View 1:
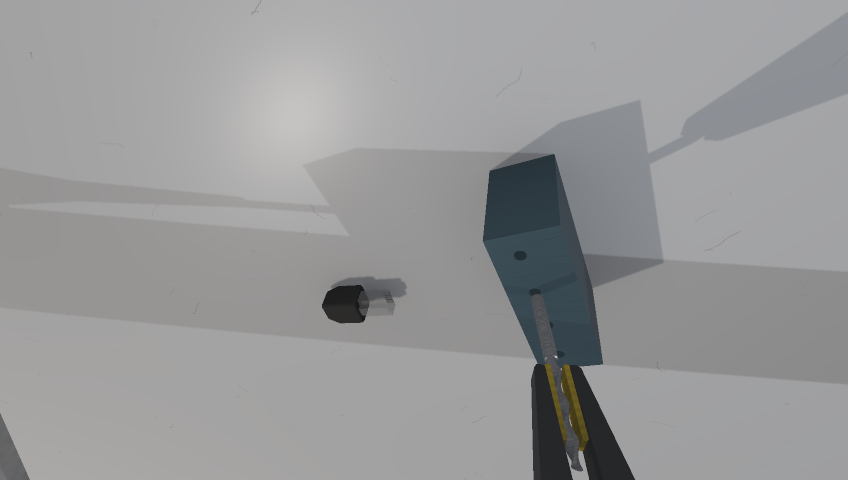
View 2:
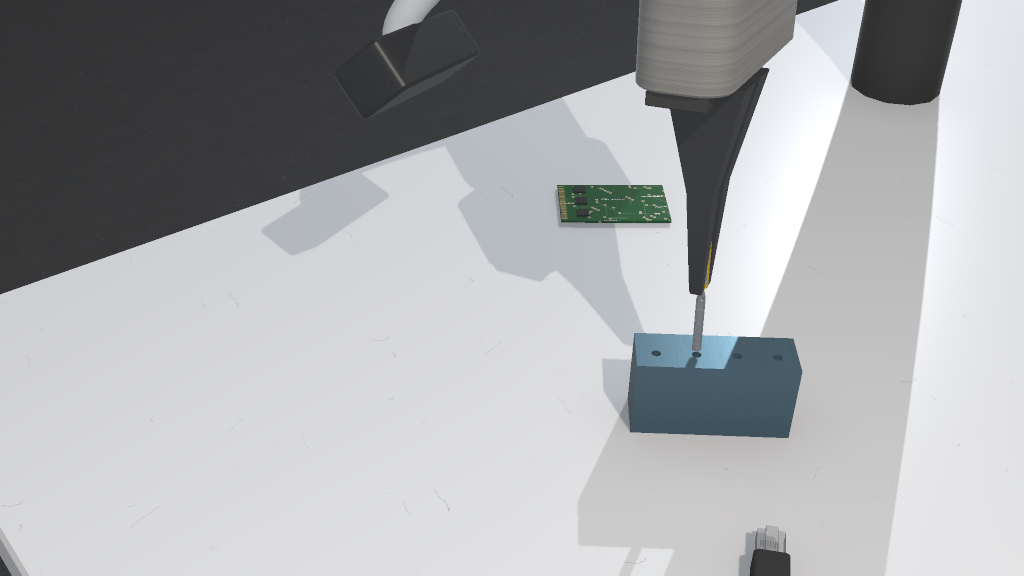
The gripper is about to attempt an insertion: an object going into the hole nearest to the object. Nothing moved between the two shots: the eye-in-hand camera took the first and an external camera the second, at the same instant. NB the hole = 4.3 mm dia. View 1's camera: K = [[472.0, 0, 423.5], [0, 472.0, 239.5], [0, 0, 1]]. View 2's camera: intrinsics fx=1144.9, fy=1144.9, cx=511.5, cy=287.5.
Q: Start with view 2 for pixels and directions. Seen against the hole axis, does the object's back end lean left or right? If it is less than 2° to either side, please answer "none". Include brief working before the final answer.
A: Leading end at (696, 349)
20 mm back along its center line: (699, 310)
If it were straight, that would be at (701, 314)
The difference has a component of 2.1 px left
At about 2.28 px/mm, that's 2.1 / 2.28 = 0.9 mm
Its back end leans asin(0.9 / 20) = 3° that way, so its leading end points right
So: Left
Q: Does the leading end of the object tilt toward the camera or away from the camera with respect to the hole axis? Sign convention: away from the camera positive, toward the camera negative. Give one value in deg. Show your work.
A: If it were straight, the object would be seen about 53° from end-on
It's seen about 61° from end-on
Its back end leans 61 - 53 = 8° away from the camera, so its leading end points toward the camera
So: -8
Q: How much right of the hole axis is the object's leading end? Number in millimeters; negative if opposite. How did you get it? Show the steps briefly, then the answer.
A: Leading end at (696, 349), hole at (696, 354)
Gap along the axis ≈ 2.4 mm
Pushed straight in, it lands at (695, 353)
Its miss has a component of 0.8 px left
Scale that way ≈ 2.23 px/mm
Offset = 0.8 / 2.23 = 0.4 mm
So: -0.4
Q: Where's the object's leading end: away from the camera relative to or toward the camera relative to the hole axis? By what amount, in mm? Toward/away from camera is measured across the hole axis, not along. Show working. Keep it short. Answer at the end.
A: View 2: leading end at (696, 349), hole at (696, 354)
View 1: leading end at (536, 297), hole at (534, 292)
Let g be the gap along the axis, d the offset away from view 2's camera, and s the offset to the right in view 2
s ≈ -0.3 mm
In view 2 it looks 2.3 mm out along the axis: 0.79 g + 0.61 d = 2.3
In view 1 it looks 0.6 mm across the axis (right is positive): 1.0 d + 0.06 s = 0.6
Solving: g = 2.4 mm, d = 0.6 mm
So: 0.6 mm away
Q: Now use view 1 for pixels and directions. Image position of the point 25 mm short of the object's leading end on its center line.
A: (550, 357)
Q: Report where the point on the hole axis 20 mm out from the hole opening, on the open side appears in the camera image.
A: (535, 340)
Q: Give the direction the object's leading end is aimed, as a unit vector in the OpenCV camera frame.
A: [0.02, -0.62, 0.79]
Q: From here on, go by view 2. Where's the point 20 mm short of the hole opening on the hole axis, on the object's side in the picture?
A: (701, 319)
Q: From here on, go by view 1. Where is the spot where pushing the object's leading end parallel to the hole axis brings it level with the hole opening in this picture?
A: (536, 292)
